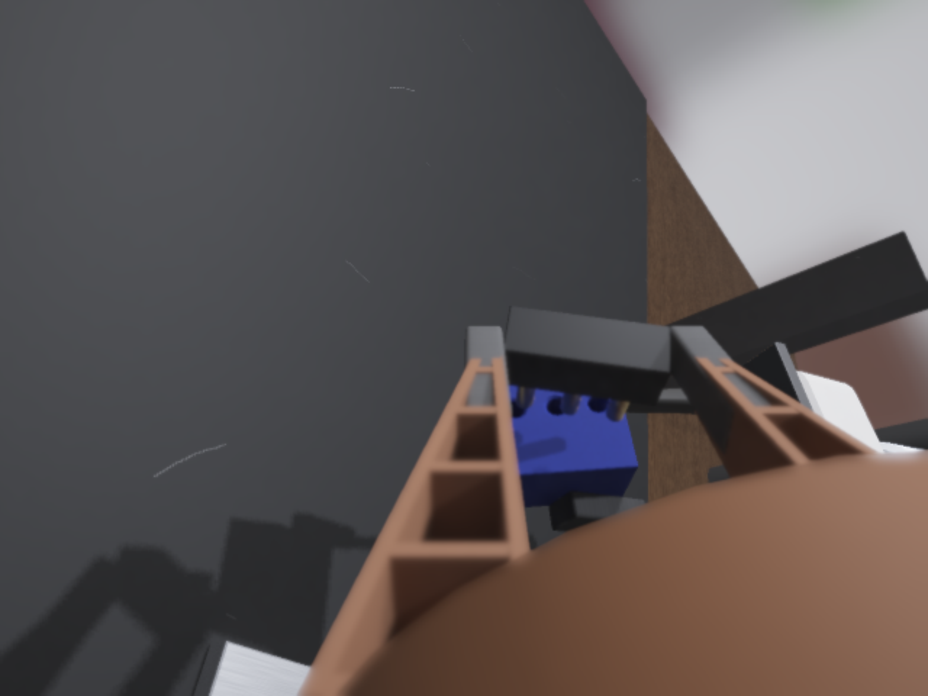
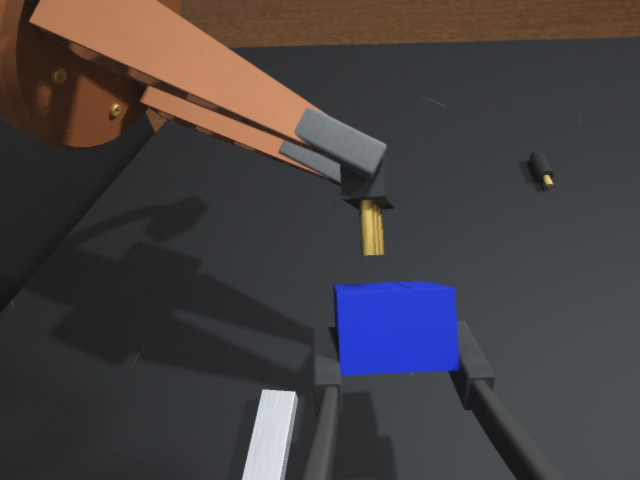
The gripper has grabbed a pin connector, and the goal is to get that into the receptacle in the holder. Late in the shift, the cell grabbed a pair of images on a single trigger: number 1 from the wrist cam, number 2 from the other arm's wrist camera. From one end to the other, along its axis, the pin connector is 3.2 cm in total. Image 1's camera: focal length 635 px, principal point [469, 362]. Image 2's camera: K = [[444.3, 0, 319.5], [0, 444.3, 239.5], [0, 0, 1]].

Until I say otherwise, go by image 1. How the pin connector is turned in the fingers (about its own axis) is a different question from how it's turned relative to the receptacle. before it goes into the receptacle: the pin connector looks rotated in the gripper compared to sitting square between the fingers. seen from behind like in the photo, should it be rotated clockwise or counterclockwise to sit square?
counterclockwise
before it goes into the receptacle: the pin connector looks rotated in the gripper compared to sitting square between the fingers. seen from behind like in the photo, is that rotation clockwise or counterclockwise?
clockwise
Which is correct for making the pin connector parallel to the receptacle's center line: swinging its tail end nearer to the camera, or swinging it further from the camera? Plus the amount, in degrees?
0°
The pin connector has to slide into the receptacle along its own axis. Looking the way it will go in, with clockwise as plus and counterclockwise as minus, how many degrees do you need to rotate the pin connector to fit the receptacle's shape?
-14°
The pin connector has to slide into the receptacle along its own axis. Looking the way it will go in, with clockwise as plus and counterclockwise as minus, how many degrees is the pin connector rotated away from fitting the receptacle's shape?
+14°
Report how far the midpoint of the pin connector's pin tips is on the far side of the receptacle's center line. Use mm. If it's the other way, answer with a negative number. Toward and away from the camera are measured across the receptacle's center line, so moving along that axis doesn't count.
-6.0
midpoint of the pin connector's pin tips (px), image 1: [569, 407]
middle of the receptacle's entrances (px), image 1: [556, 405]
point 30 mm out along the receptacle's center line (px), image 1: [569, 344]
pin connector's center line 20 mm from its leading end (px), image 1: [580, 366]
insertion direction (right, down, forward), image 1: [0.00, 0.56, 0.83]
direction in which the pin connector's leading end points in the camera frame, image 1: [0.00, 0.56, 0.83]
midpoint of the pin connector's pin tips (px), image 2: [373, 255]
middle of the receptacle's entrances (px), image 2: [394, 285]
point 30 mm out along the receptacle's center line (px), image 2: [390, 197]
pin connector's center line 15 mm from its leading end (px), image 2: [371, 210]
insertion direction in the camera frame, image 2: [0.04, 1.00, -0.04]
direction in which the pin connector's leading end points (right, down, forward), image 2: [0.05, 1.00, -0.04]
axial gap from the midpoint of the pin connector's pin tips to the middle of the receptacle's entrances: 10.7 mm
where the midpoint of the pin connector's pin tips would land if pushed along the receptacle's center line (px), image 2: [374, 286]
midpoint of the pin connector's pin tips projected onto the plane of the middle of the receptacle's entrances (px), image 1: [564, 426]
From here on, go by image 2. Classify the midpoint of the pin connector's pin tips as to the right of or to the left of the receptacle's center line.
left
